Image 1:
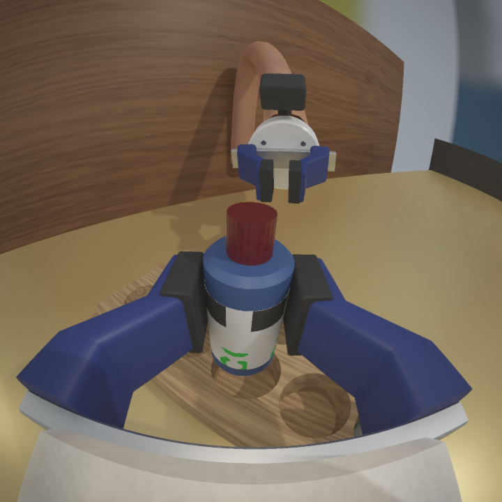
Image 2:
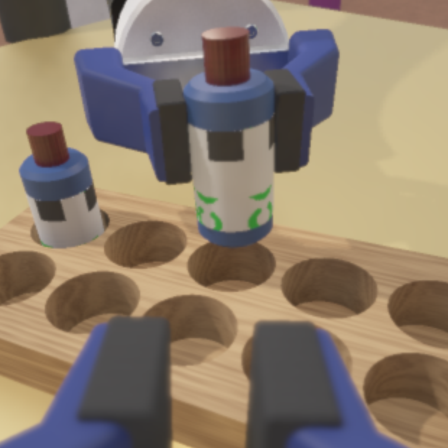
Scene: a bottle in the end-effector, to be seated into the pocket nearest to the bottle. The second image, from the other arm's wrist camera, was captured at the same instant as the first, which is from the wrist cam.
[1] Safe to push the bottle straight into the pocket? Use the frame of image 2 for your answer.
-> Yes. It's lined up and straight, so slide it straight in.
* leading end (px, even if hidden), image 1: (242, 351)
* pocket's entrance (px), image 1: (246, 368)
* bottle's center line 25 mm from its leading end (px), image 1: (245, 312)
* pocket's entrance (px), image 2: (231, 263)
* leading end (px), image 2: (235, 229)
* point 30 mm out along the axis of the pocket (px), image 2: (228, 188)
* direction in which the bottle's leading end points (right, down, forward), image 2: [0.07, 0.77, 0.63]
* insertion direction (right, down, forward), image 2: [0.05, 0.76, 0.65]
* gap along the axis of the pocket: 14 mm
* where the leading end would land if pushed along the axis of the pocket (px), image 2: (236, 262)
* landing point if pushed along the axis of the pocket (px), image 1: (242, 367)
